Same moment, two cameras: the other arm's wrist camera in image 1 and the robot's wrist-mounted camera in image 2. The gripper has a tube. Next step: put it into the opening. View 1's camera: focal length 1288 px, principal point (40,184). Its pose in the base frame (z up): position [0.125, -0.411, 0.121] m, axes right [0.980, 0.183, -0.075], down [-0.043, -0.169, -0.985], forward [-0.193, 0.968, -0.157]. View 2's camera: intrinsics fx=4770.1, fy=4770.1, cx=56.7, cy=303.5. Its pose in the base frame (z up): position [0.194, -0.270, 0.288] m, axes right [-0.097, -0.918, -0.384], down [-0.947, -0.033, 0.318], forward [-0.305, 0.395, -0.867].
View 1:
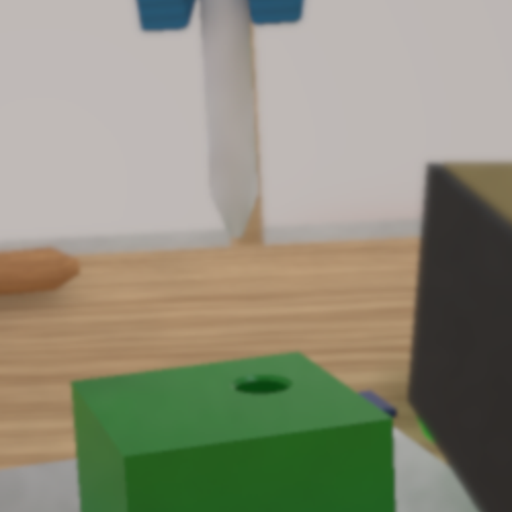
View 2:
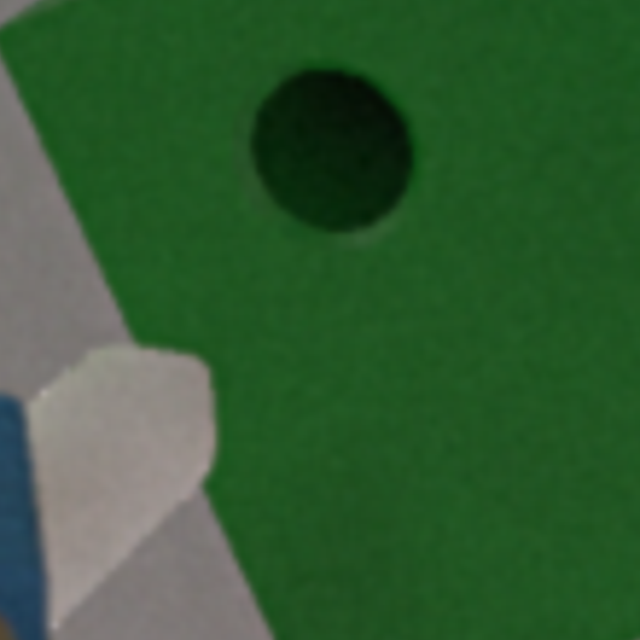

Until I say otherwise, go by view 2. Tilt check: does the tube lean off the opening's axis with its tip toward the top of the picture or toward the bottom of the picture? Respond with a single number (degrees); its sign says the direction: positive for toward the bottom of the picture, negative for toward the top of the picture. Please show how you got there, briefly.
Tip at (190,376)
10 mm back along its center line: (118,442)
If it were straight, that would be at (118,442)
The difference has a component of 0.0 px toward the bottom of the picture
At about 18.49 px/mm, that's 0.0 / 18.49 = 0.0 mm
Its rear end leans asin(0.0 / 10) = 0° that way
Answer: 0
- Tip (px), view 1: (236,236)
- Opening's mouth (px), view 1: (261,384)
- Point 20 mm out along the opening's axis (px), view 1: (256,280)
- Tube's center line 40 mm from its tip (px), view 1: (224,16)
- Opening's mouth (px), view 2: (326,155)
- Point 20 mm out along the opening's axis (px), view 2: (201,263)
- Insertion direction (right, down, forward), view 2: [0.38, -0.32, 0.87]
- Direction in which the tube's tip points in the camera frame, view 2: [0.38, -0.32, 0.87]
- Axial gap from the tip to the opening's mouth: 28.8 mm
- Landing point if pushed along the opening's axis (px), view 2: (371,209)
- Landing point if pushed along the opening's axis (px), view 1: (244,388)
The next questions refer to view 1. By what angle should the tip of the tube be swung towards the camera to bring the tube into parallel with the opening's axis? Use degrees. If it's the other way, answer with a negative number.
0
